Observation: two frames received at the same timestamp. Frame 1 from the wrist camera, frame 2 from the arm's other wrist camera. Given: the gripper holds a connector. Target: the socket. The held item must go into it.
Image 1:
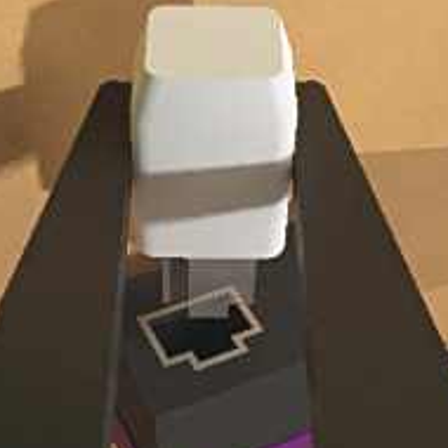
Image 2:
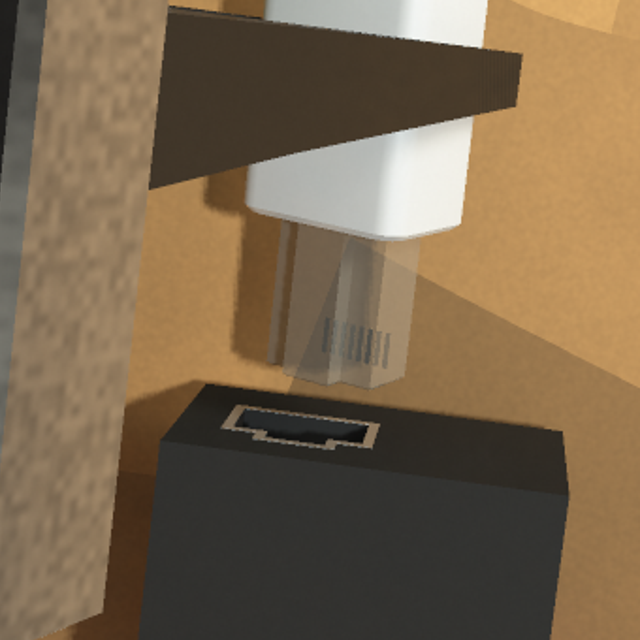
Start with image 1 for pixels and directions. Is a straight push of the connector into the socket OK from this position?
No. Tilt the connector's tail end 2° further from the camera, pivoting on its leading end. Roll it 26° anticlockwise, as seen from its tail end. Move the connector 1.2 mm to the left and 3.0 mm nearer to the camera. Then slide it straight in.
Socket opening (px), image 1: [199, 324]
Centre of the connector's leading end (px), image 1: [208, 285]
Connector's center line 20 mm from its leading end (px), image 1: [210, 190]
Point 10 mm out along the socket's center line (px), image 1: [199, 280]
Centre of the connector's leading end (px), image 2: [335, 371]
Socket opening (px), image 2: [302, 426]
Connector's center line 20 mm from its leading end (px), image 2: [358, 167]
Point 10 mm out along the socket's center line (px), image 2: [314, 323]
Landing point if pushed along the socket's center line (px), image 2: [329, 423]
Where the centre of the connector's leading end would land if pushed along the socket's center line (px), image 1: [208, 307]
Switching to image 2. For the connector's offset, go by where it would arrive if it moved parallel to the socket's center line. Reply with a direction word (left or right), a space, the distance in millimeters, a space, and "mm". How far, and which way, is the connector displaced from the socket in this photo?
right 2.5 mm
